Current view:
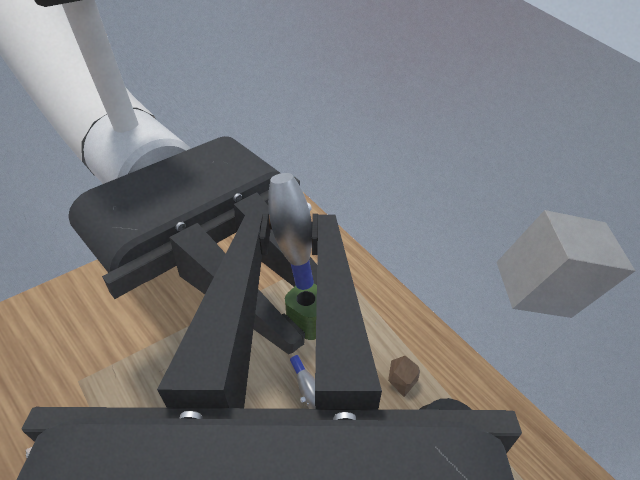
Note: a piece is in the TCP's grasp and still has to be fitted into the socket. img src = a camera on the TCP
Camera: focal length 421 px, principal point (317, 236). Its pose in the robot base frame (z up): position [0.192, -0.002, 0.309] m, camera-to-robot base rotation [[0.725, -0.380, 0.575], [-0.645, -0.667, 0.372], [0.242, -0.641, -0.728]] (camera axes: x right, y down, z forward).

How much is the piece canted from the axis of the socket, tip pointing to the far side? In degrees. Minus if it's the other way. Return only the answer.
-8.3

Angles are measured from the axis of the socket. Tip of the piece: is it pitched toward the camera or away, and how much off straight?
Toward, 8.3°

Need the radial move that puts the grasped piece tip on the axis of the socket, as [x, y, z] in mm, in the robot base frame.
[1.2, 1.0, -0.1]

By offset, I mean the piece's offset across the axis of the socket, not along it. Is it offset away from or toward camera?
Toward

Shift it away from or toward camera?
Away

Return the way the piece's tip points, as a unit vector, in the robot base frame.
[0.11, -0.44, -0.89]

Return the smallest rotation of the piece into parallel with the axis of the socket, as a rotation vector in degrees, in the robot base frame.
[11, 1, 1]

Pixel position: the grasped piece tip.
(304, 284)

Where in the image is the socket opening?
(305, 298)

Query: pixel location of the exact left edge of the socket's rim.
(296, 298)

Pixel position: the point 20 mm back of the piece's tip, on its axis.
(296, 244)

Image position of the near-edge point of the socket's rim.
(306, 305)

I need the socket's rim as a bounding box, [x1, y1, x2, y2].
[296, 291, 315, 305]

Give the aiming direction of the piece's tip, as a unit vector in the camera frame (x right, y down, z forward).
[0.15, 0.82, 0.55]

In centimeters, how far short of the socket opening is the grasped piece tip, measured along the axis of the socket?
1.09 cm

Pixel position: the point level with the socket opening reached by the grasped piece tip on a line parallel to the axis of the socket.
(305, 301)

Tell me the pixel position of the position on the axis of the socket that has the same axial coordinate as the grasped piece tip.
(305, 281)
